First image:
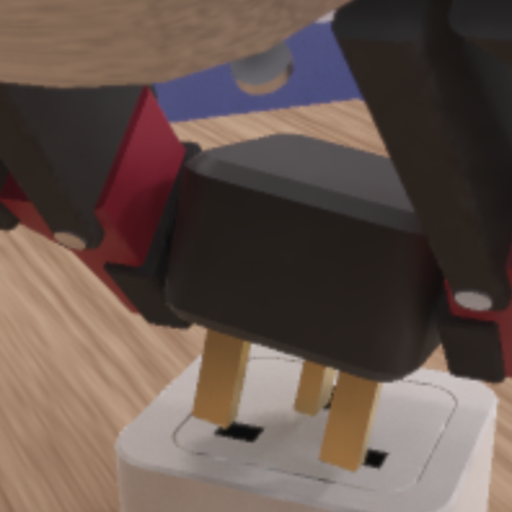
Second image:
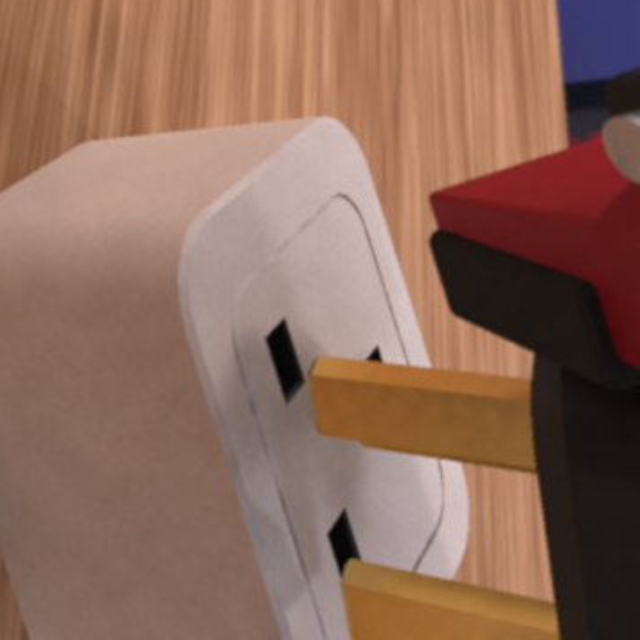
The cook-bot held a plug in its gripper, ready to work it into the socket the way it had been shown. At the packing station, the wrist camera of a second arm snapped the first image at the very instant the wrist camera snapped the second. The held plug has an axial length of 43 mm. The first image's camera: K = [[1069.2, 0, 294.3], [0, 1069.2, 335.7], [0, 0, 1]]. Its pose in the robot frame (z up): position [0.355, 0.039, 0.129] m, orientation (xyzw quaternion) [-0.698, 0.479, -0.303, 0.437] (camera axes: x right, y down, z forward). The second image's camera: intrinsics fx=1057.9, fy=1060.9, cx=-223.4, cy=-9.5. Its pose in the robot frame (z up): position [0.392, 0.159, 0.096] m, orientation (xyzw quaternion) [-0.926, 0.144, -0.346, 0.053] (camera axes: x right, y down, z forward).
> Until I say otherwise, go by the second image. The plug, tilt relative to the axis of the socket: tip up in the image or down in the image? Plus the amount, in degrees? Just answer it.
up, 2°
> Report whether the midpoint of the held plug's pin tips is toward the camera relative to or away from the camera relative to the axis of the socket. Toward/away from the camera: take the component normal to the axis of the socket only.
toward
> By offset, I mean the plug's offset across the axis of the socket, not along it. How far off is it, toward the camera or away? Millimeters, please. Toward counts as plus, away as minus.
+7.7 mm
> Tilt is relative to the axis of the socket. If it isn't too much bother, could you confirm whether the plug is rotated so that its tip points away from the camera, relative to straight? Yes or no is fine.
No
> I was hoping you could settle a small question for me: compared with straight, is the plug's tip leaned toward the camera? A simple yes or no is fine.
Yes
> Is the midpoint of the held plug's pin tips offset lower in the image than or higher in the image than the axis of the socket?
lower
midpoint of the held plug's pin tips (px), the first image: [296, 422]
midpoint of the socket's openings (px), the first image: [318, 416]
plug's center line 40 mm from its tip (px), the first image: [347, 189]
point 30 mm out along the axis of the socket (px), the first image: [321, 256]
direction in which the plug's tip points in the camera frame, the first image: [-0.20, 0.92, 0.33]
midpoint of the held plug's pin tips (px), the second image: [348, 446]
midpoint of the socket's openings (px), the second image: [347, 414]
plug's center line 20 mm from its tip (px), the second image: [581, 483]
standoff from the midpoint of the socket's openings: 3.3 mm
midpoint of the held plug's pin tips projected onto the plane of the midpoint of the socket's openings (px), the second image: [317, 442]
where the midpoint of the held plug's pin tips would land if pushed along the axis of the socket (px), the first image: [296, 439]
